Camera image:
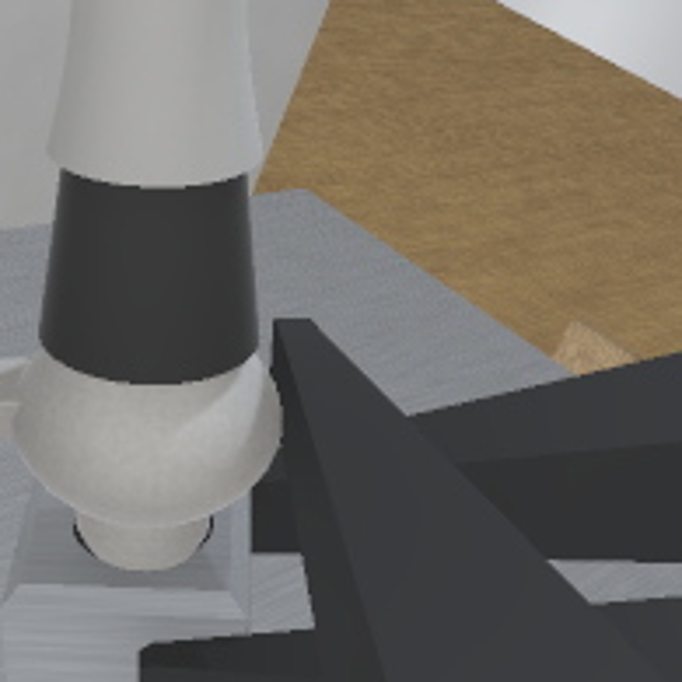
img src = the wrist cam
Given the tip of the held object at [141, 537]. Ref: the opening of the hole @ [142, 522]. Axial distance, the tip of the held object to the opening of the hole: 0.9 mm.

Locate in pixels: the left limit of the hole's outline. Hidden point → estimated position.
[72, 524]

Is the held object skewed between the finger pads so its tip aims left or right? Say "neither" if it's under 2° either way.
neither

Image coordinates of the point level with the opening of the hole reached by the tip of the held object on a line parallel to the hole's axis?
[142, 543]

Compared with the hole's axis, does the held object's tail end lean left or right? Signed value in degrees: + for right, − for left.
3

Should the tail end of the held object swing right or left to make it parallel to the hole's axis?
Left

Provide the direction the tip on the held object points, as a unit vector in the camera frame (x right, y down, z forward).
[0.00, 0.90, 0.43]

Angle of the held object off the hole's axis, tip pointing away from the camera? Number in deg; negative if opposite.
-2

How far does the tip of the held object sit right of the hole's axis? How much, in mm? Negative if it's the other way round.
0

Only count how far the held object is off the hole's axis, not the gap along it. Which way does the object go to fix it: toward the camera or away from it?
Away from the camera, 4 mm.

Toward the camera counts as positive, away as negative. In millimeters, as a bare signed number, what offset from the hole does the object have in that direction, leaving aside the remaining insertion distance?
4

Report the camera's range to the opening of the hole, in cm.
15.5 cm

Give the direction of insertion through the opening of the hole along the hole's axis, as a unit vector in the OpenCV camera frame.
[0.06, 0.89, 0.46]
